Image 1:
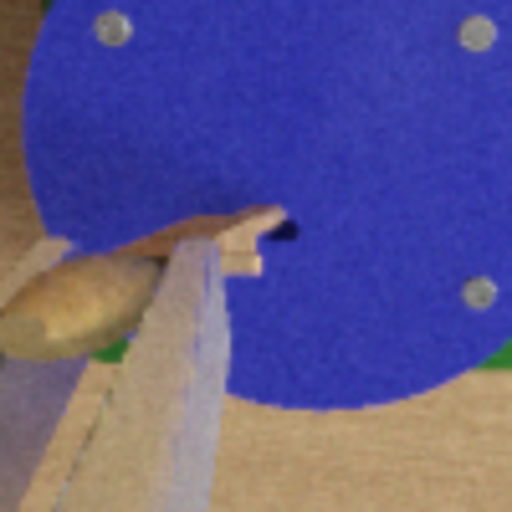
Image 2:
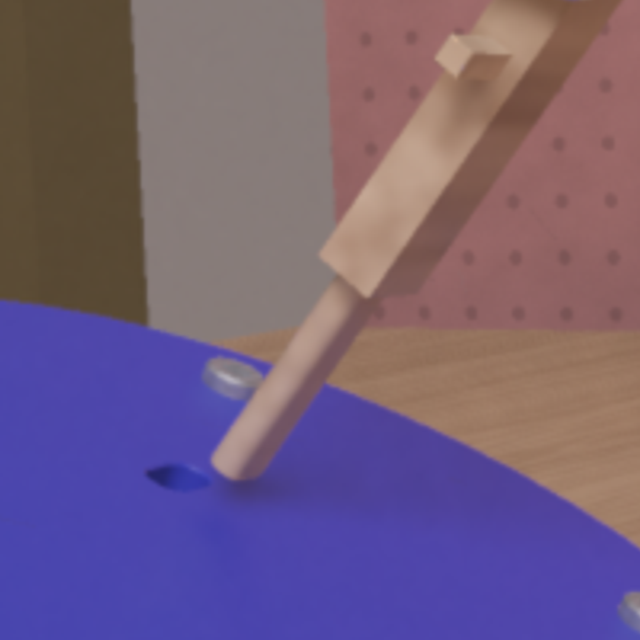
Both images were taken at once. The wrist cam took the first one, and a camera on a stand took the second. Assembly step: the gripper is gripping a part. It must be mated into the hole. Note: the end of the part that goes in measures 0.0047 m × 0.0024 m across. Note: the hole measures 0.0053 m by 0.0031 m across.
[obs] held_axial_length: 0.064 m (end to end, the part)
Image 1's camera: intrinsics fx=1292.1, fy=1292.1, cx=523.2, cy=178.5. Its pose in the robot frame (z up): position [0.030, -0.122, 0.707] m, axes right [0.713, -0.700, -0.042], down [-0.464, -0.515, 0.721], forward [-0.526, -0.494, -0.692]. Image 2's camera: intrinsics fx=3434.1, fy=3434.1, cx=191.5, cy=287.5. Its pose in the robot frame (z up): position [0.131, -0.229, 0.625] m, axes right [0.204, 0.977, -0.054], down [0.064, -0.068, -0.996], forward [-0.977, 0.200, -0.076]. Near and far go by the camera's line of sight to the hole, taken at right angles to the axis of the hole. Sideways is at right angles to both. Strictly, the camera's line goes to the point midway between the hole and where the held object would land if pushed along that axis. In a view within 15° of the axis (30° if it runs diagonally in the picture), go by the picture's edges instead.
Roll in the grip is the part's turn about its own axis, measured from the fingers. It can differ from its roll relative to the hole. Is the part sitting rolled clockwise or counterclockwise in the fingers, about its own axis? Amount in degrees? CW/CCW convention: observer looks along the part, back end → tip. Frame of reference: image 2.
clockwise, 1°
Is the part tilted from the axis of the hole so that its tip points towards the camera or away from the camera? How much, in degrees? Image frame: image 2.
away, 2°
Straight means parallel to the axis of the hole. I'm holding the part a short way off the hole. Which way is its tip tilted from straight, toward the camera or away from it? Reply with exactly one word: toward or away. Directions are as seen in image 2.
away
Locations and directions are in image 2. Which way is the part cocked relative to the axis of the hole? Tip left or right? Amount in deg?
left, 13°
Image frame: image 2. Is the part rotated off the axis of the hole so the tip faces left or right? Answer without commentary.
left
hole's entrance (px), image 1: (277, 230)
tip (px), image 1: (267, 213)
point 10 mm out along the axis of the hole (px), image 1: (259, 260)
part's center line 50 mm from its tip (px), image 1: (99, 297)
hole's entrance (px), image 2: (178, 476)
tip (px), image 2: (235, 467)
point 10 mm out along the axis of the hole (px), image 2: (229, 338)
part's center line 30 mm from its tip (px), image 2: (494, 92)
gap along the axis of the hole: 0.23 cm
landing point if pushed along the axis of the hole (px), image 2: (223, 498)
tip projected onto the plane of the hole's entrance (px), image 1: (271, 207)
